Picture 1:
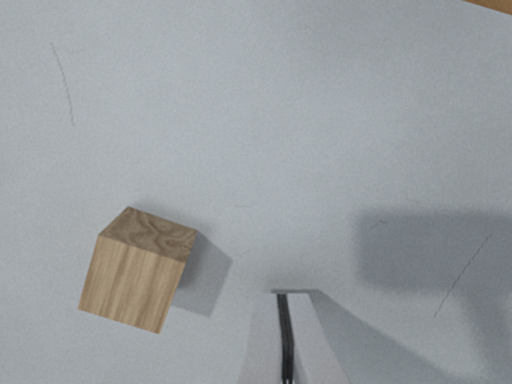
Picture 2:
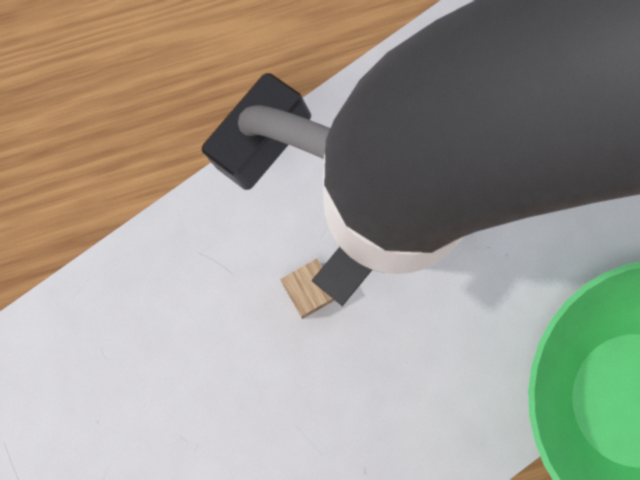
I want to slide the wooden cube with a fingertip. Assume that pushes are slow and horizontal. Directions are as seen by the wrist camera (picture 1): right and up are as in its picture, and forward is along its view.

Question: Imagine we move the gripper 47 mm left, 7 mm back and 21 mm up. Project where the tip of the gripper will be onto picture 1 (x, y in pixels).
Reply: [139, 253]

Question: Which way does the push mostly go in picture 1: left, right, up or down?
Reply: left

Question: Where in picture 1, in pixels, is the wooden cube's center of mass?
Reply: [142, 266]

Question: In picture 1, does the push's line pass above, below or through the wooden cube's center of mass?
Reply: Above it

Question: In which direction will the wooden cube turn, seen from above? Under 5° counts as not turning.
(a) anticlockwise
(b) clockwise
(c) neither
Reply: a

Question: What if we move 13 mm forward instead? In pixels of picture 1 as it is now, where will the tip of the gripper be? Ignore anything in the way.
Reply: [278, 300]

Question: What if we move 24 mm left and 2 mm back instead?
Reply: [212, 313]

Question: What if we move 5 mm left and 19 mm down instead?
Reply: [266, 366]

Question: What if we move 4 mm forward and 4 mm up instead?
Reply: [280, 295]
